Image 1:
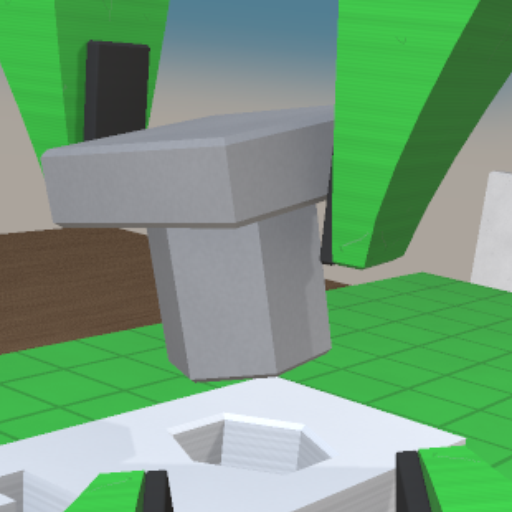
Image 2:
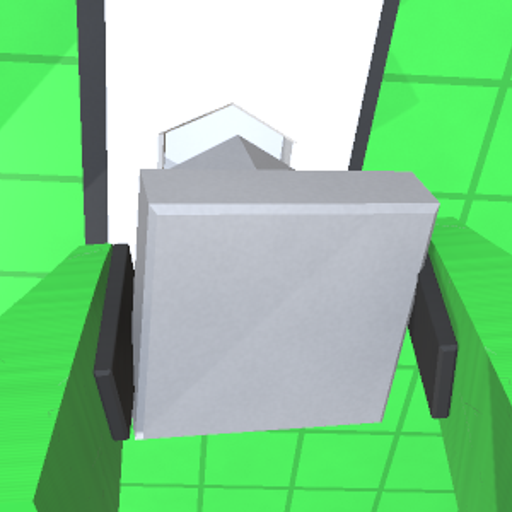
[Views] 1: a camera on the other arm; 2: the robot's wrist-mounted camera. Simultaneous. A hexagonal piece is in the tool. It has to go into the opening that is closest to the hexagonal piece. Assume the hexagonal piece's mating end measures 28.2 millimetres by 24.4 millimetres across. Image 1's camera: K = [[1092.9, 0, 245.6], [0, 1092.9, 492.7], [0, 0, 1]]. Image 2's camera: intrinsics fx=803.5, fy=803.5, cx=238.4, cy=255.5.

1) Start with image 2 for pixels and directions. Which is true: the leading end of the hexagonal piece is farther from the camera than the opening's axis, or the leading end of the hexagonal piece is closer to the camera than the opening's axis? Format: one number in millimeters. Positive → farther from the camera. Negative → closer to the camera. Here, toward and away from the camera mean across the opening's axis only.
-3.1

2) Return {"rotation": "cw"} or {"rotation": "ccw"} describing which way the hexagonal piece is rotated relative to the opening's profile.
{"rotation": "cw"}

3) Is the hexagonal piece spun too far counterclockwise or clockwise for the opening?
Clockwise

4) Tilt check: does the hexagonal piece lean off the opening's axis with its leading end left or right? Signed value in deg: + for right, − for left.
-11

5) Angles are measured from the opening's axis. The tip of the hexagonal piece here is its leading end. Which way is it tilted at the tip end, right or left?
left

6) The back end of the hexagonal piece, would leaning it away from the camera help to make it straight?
Yes

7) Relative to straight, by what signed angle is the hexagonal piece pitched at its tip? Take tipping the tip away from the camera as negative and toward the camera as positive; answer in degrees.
-7°
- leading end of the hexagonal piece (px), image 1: (249, 359)
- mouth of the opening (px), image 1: (252, 441)
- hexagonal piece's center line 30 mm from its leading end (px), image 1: (224, 176)
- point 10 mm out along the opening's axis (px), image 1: (258, 387)
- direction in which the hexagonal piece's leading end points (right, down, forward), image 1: [0.13, 0.92, 0.38]
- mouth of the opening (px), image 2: (225, 172)
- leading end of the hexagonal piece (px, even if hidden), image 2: (228, 205)
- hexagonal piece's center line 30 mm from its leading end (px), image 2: (268, 300)
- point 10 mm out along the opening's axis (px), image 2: (226, 202)
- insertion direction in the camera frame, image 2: [-0.02, -0.63, 0.77]
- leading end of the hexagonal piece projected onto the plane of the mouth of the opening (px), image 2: (227, 159)
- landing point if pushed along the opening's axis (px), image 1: (240, 445)

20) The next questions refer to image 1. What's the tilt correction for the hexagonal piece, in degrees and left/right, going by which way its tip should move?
13° left

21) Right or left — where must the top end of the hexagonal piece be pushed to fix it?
It must be pushed to the right.
